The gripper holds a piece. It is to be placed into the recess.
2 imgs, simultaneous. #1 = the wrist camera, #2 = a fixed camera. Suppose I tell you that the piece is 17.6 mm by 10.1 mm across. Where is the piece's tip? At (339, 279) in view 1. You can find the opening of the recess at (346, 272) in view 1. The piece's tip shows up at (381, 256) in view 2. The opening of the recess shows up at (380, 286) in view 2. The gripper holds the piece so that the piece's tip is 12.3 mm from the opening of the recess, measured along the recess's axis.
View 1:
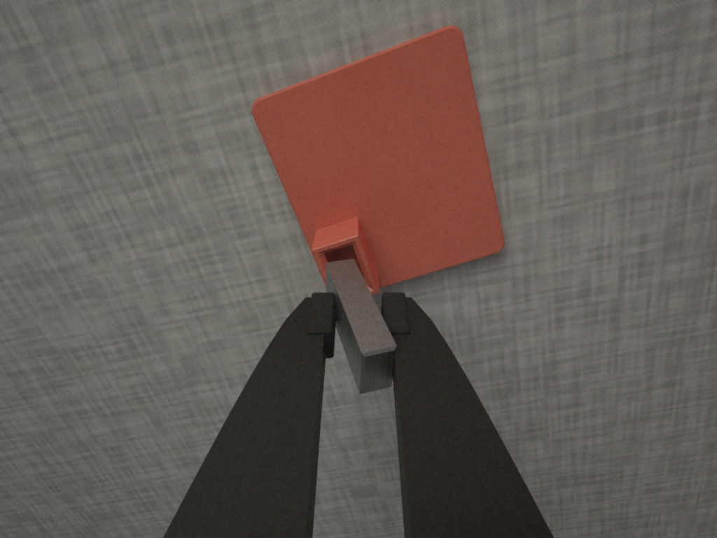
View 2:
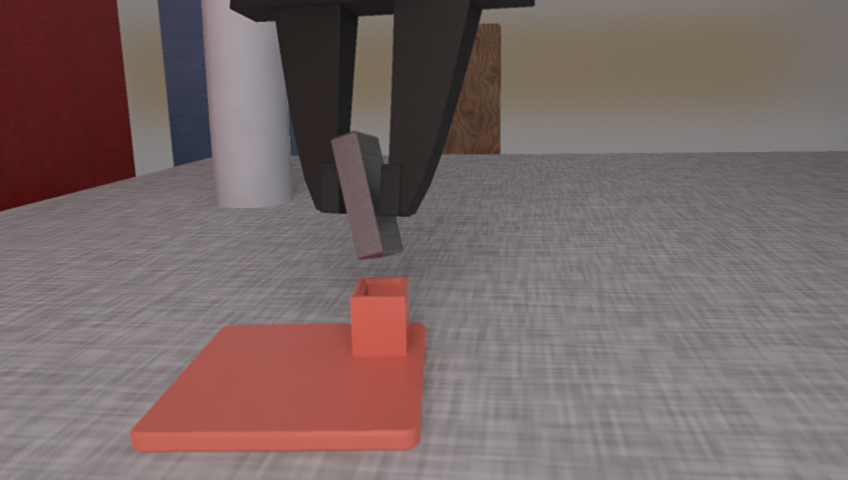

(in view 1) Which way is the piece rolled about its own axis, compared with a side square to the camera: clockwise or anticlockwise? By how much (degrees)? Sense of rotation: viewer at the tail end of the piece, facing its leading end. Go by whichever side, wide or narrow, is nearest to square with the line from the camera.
clockwise, 18°

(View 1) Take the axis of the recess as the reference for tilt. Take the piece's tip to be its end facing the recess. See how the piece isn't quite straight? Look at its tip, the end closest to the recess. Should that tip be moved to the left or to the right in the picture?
Right

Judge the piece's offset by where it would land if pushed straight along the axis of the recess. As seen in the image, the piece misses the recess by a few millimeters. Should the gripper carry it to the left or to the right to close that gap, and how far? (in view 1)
To the right, 2.5 mm

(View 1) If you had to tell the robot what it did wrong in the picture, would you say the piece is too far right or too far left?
I'd say it's too far left.

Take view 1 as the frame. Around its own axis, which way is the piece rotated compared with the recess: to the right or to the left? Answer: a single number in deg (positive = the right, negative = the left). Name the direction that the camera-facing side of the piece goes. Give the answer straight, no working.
19

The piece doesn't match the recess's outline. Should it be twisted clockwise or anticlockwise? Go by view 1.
anticlockwise

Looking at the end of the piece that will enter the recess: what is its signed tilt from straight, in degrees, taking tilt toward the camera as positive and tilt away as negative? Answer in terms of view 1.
10°

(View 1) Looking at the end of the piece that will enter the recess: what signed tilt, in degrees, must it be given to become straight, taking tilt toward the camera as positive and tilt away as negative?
-10°

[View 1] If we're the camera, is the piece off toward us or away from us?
toward us
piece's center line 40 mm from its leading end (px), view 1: (374, 363)
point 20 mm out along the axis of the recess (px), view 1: (344, 297)
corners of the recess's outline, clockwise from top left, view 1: (323, 255), (352, 246), (368, 288), (340, 296)
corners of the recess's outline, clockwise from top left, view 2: (367, 279), (398, 279), (395, 294), (361, 294)
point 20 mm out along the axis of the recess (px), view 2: (378, 232)
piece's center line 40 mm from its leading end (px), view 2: (356, 146)
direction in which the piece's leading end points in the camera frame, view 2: [0.22, 0.97, -0.07]
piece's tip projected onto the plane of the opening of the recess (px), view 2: (382, 289)
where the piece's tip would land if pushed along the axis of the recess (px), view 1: (340, 264)

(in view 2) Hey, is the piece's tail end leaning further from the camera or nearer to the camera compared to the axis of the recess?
further

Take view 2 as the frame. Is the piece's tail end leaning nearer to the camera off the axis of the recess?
no

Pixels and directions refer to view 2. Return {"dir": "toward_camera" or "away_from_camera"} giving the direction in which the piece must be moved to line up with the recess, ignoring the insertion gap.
{"dir": "away_from_camera"}

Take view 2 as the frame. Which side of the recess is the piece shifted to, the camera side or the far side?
The camera side, 4.0 mm.
